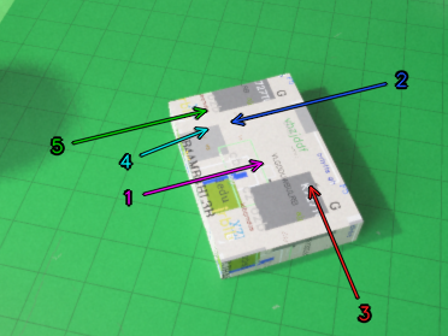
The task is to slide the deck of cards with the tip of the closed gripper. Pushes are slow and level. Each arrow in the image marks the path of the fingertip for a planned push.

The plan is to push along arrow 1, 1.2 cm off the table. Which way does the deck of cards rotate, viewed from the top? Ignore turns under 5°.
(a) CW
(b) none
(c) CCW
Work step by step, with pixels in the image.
The push goes from [144, 194] to [261, 163].
In the image, it goes mostly right.
The center of mass is at [258, 168].
The push's line passes through the center of mass.
Pushing right, through the center of mass, slides it with almost no turn.
Answer: b
